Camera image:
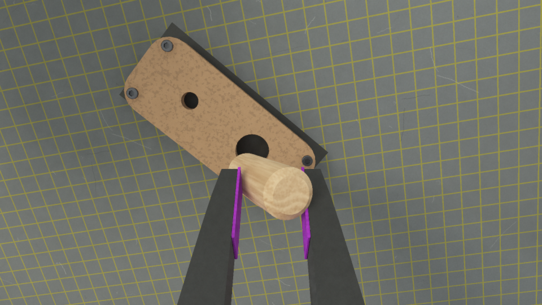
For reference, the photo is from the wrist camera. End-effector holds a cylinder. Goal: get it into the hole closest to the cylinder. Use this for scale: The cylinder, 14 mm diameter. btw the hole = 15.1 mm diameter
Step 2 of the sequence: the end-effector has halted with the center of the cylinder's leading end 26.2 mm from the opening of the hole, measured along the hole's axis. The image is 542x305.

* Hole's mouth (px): (252, 151)
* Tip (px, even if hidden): (245, 171)
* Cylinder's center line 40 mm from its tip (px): (288, 193)
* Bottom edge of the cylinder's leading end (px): (245, 184)
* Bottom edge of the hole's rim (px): (252, 167)
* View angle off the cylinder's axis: 18°
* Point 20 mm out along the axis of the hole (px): (249, 161)
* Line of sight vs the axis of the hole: 12°
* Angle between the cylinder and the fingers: 43°
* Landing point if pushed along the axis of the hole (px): (249, 156)
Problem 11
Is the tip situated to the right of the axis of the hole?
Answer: No
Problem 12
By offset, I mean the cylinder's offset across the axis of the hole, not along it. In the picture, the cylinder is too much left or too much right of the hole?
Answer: Too much left
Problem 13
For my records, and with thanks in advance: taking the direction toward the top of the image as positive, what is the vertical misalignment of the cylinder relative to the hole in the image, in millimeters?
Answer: -2 mm
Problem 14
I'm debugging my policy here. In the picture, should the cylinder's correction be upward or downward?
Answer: Upward
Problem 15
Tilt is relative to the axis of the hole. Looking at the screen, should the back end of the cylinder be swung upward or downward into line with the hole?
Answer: downward
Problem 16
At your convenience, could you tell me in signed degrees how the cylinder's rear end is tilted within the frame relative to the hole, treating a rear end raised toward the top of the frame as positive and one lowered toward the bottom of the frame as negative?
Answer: +6°
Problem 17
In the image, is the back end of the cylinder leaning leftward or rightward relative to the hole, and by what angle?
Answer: Rightward, 21°
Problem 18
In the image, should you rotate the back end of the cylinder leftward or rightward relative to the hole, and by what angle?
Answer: Leftward, 21°
